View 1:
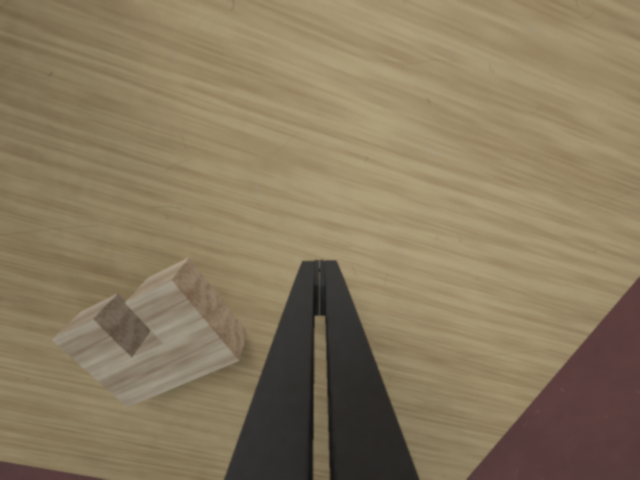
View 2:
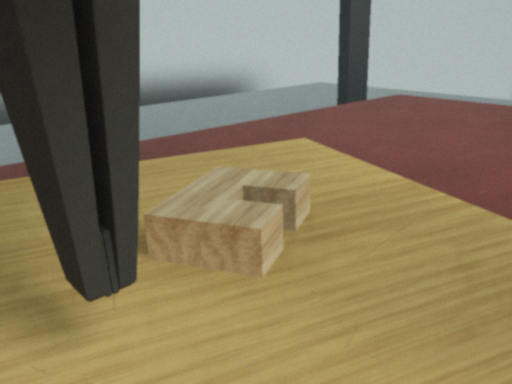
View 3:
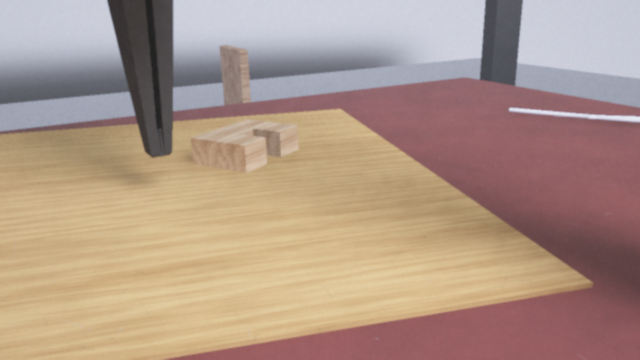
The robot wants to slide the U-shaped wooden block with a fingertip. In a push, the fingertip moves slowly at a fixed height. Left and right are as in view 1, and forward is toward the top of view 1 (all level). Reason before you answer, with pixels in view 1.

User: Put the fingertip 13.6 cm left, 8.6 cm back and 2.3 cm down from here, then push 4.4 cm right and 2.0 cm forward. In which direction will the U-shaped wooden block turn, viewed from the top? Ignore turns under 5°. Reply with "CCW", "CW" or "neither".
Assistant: Center of mass: (159, 338)
Path: (93, 378) to (159, 353)
Looking along the push, its line passes 1.3 cm right of the center of mass.
Pushing on the right turns it counterclockwise.
Answer: CCW
